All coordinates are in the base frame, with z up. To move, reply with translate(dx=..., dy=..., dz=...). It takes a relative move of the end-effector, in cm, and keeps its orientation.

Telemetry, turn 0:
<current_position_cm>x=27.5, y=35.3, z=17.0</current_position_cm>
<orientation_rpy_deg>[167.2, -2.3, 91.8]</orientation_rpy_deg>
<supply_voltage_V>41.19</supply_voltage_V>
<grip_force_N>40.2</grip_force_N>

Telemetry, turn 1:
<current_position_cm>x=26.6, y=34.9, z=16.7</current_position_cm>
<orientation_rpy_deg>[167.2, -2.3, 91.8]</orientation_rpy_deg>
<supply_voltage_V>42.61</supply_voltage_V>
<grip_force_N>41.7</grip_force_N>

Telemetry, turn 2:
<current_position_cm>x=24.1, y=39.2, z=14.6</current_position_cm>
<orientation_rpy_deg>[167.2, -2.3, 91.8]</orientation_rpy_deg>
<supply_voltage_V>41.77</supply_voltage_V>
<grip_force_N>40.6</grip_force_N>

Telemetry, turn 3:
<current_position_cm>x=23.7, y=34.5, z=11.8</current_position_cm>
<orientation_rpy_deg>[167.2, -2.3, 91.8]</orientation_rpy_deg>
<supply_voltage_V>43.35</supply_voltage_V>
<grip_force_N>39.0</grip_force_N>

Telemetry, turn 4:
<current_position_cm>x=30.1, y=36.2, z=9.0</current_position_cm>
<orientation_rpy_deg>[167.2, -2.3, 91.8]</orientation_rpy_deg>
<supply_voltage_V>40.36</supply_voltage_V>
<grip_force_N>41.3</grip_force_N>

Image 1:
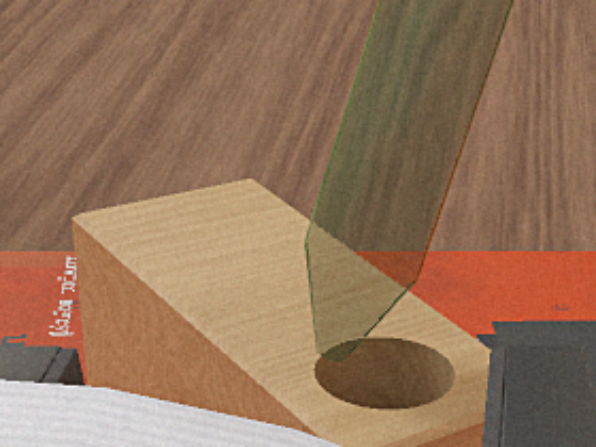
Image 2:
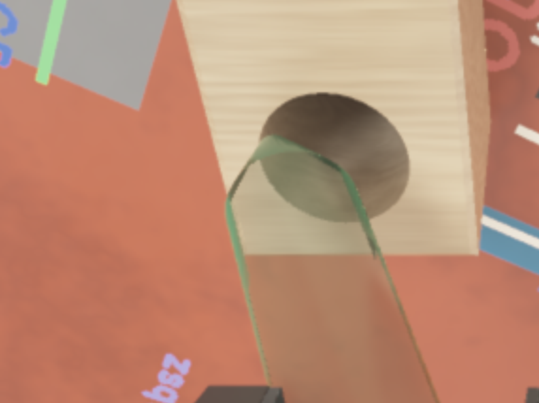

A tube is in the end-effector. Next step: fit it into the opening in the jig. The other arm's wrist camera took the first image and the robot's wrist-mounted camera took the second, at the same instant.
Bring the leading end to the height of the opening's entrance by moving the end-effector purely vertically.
translate(dx=0.0, dy=0.0, dz=-0.3)
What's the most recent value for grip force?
41.3 N
